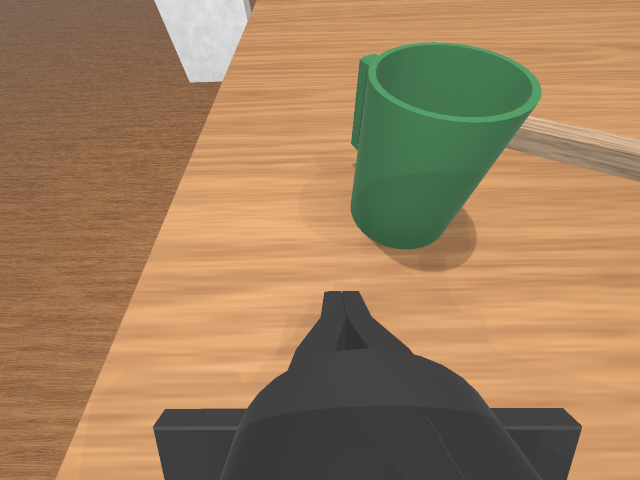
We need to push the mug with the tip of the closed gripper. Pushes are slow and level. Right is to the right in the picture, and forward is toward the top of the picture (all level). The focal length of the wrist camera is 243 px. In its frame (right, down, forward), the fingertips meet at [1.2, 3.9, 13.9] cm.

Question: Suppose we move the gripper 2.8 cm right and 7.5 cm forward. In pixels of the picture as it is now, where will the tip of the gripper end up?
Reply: [375, 206]

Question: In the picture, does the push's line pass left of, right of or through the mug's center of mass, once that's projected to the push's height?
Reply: Left of it

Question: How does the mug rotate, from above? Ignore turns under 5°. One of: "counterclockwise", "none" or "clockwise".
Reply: clockwise

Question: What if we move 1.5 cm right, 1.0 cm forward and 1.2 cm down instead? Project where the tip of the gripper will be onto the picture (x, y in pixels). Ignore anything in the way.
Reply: [363, 298]

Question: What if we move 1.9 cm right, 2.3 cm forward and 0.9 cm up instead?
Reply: [372, 265]
